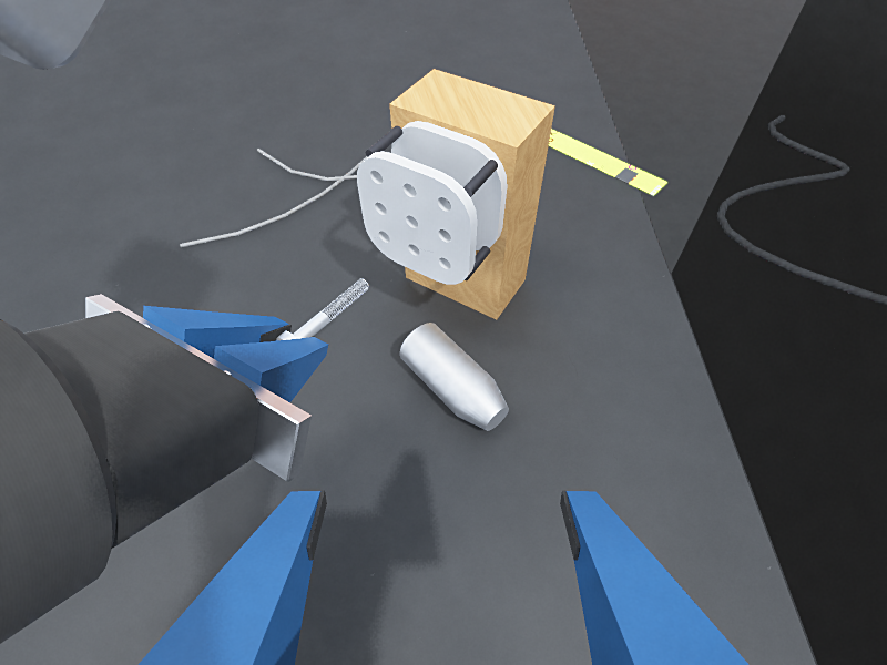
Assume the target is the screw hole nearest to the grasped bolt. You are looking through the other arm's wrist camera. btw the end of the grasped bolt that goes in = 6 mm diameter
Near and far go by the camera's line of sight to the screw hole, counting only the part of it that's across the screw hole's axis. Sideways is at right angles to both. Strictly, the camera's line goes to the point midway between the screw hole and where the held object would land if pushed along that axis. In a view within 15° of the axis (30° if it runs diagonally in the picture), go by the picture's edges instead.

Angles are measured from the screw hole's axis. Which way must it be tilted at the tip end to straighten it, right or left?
left

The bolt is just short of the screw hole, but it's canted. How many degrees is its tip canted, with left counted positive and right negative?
-6°

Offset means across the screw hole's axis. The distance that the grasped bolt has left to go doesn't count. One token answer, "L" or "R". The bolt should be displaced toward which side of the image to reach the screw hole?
L
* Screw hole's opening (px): (411,222)
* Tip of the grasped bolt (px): (364,283)
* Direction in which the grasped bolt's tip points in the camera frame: [0.62, -0.62, 0.47]
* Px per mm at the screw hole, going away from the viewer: 1.3

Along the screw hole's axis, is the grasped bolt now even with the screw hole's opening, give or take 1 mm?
No
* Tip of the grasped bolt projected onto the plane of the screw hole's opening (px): (416,229)
